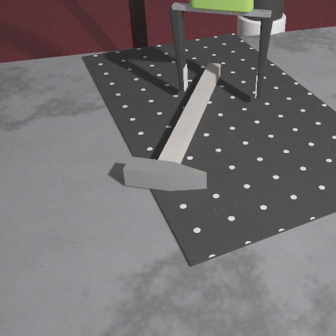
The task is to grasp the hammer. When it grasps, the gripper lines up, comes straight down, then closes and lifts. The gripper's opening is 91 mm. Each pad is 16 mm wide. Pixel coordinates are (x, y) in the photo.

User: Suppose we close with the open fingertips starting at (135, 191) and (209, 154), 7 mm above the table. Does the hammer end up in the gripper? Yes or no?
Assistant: Yes
